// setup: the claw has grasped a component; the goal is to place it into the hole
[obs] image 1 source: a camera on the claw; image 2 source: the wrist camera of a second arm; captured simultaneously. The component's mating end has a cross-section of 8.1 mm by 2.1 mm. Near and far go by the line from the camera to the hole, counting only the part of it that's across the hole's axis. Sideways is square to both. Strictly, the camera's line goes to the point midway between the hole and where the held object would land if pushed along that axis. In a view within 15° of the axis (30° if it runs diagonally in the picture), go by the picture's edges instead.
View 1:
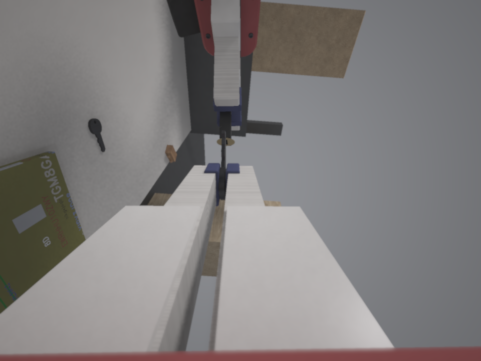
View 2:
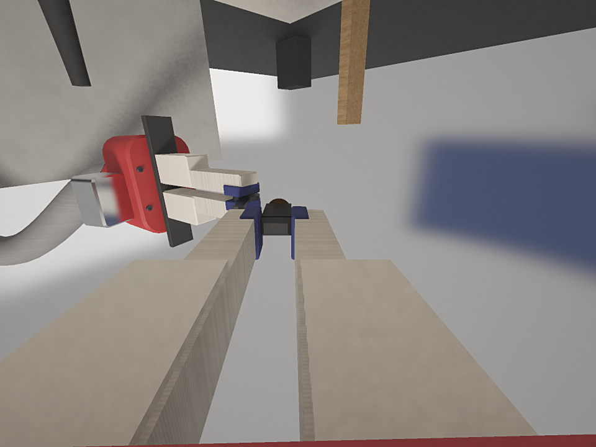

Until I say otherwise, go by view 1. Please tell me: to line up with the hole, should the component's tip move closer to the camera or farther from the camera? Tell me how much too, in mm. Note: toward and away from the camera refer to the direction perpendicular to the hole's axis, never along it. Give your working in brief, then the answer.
View 1: leading end at [223, 131], hole at [225, 142]
View 2: leading end at [236, 208], hole at [279, 210]
Let g be the gap along the axis, d the offset away from view 1's camera, and s the offset to the right in view 1
s ≈ -1.5 mm
In view 1 it looks -6.7 mm out along the axis: 0.9 g + 0.43 d = -6.7
In view 2 it looks -25.3 mm across the axis (right is positive): 0.97 d + 0.26 s = -25.3
Solving: g = 4.8 mm, d = -25.7 mm
Answer: Farther, 25.7 mm

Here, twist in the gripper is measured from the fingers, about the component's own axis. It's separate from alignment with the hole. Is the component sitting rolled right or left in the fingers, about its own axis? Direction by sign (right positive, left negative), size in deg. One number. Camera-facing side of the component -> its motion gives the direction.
-3

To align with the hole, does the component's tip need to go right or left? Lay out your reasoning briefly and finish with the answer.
Leading end at [223, 131], hole at [225, 142]
Gap along the axis ≈ 5.0 mm
Pushed straight in, it lands at [223, 124]
Its miss has a component of 2.1 px left
Scale that way ≈ 1.42 px/mm
Offset = 2.1 / 1.42 = 1.5 mm
Answer: Right
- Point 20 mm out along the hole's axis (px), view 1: [225, 166]
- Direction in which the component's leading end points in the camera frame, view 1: [-0.02, -0.97, 0.25]
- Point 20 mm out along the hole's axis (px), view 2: [280, 201]
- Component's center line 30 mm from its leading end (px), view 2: [245, 197]
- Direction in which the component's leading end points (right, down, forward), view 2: [0.02, 0.32, -0.95]
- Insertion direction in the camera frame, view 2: [0.03, 0.32, -0.95]
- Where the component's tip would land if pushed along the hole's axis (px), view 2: [234, 211]
